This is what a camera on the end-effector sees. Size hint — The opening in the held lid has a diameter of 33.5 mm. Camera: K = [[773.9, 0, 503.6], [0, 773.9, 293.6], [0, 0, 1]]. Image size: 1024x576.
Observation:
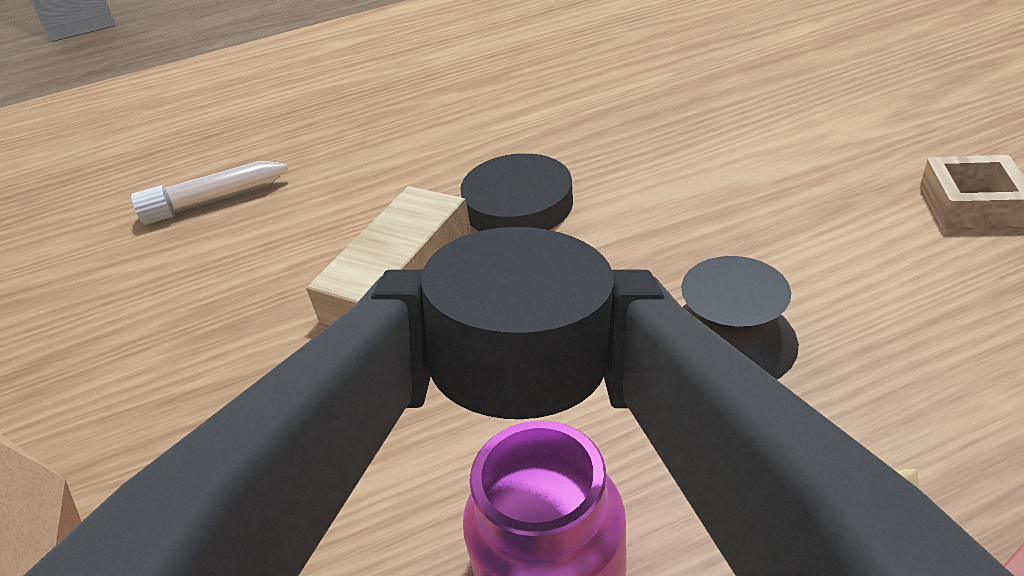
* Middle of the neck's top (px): [537, 472]
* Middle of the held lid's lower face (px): [517, 358]
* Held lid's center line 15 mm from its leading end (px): [517, 301]
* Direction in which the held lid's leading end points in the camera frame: [0.01, 0.82, 0.57]
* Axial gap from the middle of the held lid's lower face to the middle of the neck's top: 34.8 mm
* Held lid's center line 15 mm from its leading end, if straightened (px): [509, 307]
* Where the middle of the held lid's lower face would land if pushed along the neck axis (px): [531, 455]
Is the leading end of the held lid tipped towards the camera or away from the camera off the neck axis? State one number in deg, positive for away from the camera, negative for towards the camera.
-7
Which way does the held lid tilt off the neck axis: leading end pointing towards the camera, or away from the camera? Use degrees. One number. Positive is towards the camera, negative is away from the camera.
7
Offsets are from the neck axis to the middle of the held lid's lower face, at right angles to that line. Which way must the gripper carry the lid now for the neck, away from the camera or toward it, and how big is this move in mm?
Toward the camera, 5.2 mm.
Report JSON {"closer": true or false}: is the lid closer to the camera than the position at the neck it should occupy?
{"closer": false}
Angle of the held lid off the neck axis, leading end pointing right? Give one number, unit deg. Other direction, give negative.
-6
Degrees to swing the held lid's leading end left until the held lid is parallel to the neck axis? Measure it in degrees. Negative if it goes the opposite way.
-6
